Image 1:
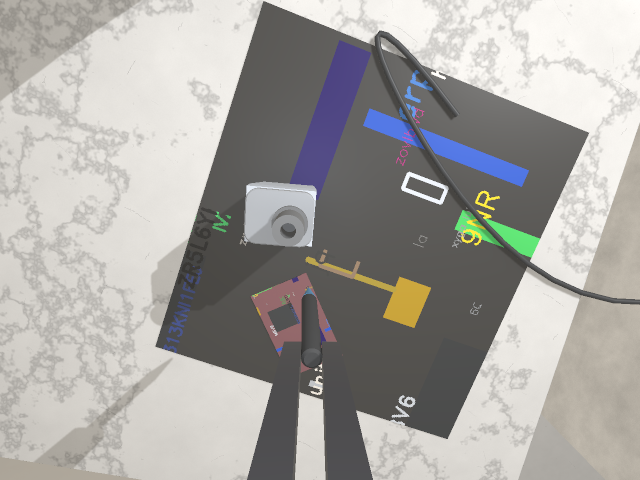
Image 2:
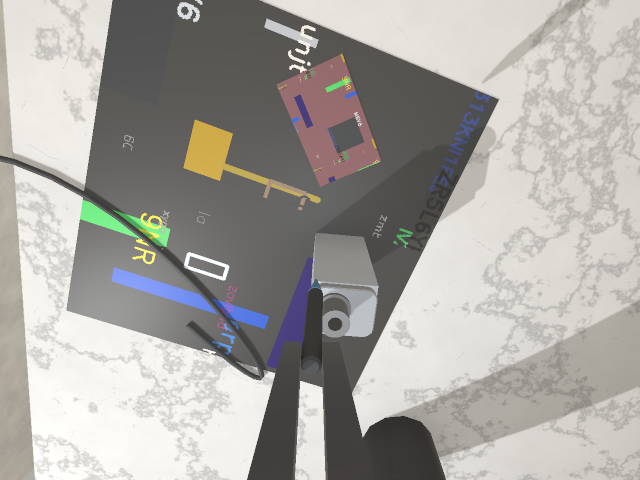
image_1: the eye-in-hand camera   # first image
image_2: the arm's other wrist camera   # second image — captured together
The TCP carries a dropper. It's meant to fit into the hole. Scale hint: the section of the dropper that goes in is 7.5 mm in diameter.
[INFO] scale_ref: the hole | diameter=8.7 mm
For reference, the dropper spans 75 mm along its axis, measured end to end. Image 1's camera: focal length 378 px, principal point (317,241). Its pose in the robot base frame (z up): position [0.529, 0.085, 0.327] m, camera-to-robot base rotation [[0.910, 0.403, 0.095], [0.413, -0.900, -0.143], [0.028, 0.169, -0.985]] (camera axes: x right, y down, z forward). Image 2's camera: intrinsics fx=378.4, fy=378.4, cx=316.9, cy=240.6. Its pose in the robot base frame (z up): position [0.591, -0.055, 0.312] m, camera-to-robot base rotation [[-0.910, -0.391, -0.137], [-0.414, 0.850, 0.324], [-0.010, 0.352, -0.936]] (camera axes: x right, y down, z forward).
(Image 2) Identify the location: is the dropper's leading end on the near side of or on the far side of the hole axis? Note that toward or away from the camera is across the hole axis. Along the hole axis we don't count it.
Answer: Near side
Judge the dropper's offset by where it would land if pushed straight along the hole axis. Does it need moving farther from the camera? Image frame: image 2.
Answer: Yes.
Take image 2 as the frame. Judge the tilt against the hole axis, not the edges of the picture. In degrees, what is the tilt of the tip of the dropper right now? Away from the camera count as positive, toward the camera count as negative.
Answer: -2°
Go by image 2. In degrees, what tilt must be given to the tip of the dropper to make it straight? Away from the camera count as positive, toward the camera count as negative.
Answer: +2°
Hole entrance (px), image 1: (288,230)
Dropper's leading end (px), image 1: (308,288)
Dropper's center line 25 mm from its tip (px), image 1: (309,306)
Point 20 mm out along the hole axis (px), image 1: (285,239)
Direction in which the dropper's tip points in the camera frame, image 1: [-0.04, -0.21, 0.98]
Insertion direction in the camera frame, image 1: [-0.02, -0.24, 0.97]
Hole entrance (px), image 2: (335,324)
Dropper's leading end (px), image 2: (316,280)
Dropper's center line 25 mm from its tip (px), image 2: (314,301)
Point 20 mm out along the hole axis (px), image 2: (336,342)
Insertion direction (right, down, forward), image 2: [0.00, -0.28, 0.96]
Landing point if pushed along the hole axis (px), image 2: (316,275)
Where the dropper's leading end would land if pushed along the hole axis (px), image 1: (308,284)
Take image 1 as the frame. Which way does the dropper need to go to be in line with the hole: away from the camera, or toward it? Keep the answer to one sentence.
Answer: It needs to go toward the camera.
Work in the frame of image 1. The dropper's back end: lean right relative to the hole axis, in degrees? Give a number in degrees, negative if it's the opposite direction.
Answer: 1
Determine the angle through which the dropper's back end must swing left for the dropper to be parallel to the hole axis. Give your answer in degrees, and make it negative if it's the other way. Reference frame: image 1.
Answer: 1
